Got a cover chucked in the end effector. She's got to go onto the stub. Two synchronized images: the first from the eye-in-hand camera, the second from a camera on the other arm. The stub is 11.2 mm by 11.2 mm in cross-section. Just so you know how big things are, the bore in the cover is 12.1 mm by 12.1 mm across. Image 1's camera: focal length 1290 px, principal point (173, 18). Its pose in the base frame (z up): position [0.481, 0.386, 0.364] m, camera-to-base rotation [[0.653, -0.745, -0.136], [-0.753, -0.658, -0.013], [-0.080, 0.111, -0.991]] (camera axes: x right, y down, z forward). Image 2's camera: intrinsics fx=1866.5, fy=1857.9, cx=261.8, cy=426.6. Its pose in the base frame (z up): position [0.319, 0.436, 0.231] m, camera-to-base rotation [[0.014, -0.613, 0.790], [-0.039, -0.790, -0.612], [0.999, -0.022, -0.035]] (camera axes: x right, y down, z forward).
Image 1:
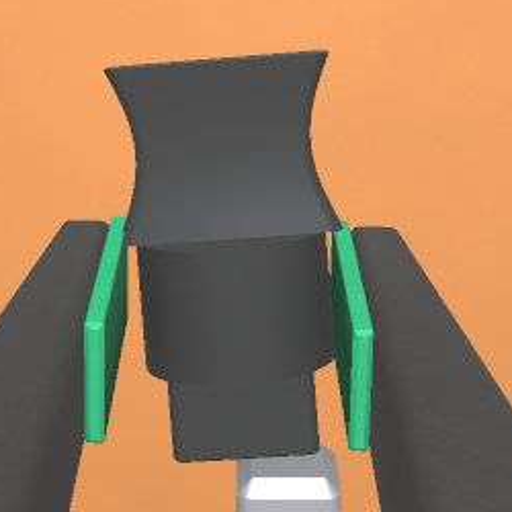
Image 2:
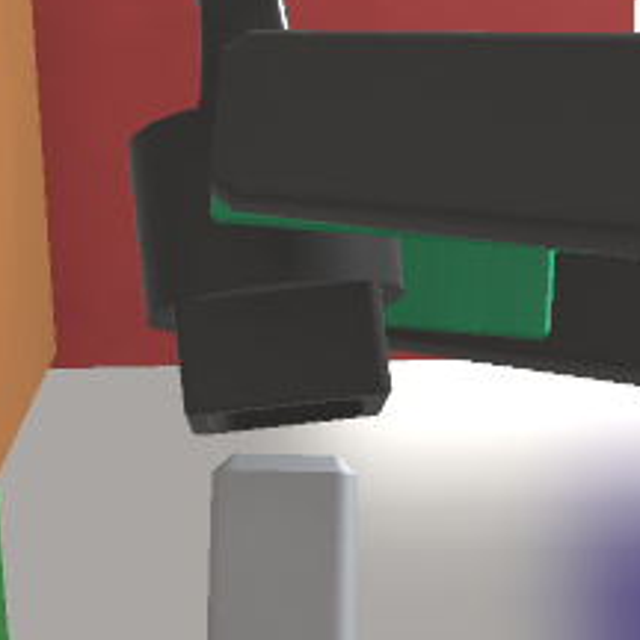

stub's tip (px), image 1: (287, 460)
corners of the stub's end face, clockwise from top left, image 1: (250, 442), (321, 442), (326, 478), (250, 478)
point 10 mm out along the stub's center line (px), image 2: (287, 339)
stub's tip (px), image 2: (285, 462)
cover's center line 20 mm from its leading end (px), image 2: (258, 164)
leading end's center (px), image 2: (288, 415)
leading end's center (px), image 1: (246, 435)
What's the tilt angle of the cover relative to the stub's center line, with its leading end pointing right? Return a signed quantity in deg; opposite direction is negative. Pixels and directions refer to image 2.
7.9
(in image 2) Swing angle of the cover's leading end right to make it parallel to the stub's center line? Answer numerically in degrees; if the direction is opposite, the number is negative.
-7.9
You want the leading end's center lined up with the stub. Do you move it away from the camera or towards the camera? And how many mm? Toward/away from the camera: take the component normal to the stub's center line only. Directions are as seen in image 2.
4.4 mm away
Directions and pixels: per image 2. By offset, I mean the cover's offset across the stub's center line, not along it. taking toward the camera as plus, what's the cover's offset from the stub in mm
+4.4 mm
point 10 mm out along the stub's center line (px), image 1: (286, 374)
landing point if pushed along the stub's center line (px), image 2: (287, 453)
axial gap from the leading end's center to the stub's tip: 3.0 mm
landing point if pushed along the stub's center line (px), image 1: (247, 460)
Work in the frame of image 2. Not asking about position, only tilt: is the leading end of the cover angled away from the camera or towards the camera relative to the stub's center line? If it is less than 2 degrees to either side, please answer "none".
away
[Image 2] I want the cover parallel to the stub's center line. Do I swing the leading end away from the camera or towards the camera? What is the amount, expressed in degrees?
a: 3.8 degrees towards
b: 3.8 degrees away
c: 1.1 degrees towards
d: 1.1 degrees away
a
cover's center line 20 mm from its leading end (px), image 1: (231, 254)
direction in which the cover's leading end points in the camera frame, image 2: [0.11, 0.99, -0.11]
